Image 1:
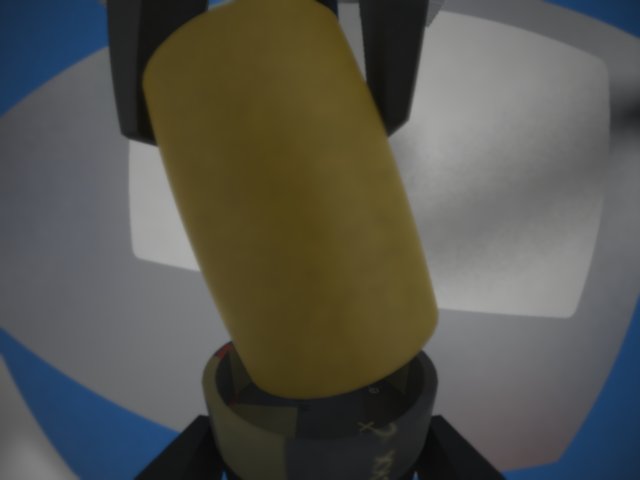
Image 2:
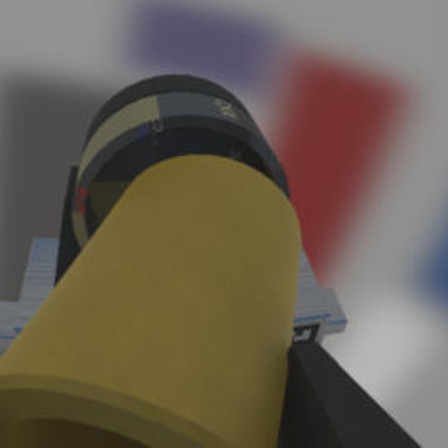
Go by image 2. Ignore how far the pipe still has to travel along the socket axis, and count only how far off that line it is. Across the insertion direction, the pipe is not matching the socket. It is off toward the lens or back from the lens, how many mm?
Back from the lens, 1.0 mm.

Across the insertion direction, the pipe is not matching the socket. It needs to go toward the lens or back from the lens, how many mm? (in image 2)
Toward the lens, 1.0 mm.

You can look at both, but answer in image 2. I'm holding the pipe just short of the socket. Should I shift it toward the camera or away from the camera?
I should shift it toward the camera.

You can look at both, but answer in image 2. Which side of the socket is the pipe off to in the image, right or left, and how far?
Right, 3.3 mm

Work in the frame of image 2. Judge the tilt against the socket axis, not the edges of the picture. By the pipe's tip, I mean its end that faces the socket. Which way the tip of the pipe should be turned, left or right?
It should be turned to the left.
